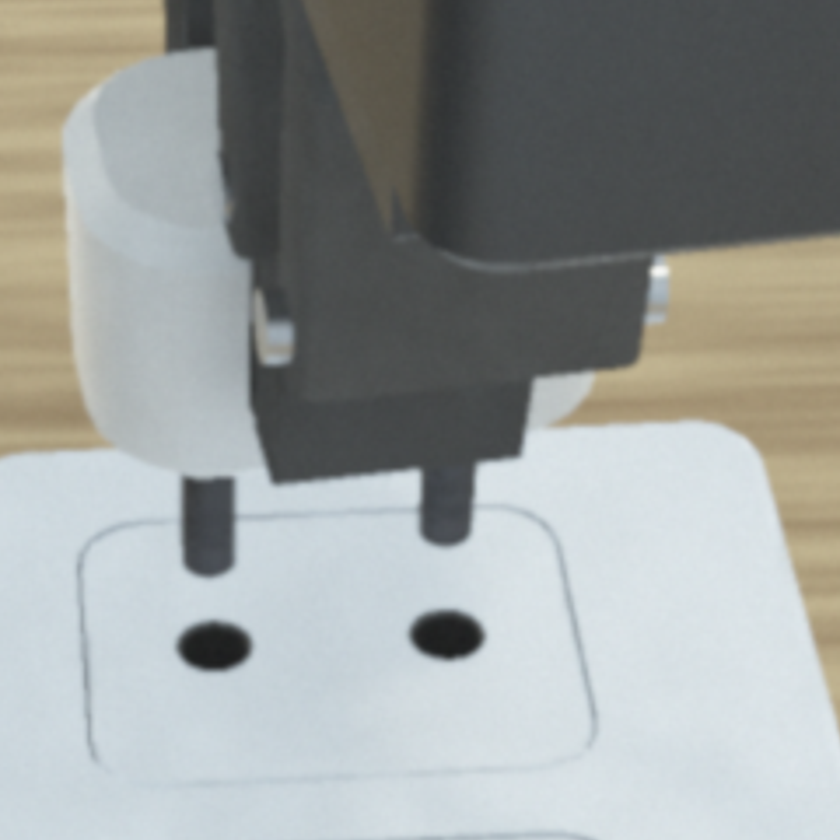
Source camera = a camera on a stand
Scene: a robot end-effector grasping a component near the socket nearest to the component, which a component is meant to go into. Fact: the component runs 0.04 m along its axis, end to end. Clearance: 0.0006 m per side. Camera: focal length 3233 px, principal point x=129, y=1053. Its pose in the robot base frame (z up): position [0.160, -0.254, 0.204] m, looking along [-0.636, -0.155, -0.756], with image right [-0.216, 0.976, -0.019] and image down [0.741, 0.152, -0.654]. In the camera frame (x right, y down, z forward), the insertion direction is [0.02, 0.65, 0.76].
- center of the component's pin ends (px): x=327, y=548
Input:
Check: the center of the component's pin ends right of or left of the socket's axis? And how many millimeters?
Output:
left, 1 mm
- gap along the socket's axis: 10 mm
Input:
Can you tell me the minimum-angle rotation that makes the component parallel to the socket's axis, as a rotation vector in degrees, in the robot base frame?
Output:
[0, -2, 0]
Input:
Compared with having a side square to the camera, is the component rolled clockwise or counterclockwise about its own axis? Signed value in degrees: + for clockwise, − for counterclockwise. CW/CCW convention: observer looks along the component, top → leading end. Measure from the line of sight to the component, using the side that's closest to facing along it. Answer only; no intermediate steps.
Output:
-12
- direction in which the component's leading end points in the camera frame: [0.03, 0.63, 0.78]
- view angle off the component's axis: 48°
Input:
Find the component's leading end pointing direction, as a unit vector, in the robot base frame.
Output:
[-0.04, 0.00, -1.00]
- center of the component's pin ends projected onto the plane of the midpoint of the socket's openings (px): x=323, y=640
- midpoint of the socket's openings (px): x=330, y=640
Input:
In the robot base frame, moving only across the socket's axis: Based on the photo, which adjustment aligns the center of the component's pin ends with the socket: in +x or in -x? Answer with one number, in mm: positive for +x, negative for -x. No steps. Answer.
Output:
0
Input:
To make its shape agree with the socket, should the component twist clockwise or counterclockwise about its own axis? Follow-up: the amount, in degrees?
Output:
clockwise, 6°
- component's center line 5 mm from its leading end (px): x=328, y=500
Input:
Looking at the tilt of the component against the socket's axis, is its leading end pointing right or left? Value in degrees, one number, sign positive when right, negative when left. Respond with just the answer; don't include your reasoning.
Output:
0
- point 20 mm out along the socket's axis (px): x=338, y=444
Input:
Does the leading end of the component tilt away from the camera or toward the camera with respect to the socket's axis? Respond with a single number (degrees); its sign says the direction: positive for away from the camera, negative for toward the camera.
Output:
+2
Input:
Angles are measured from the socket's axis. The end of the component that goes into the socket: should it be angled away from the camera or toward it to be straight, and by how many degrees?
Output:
Toward the camera, 2°
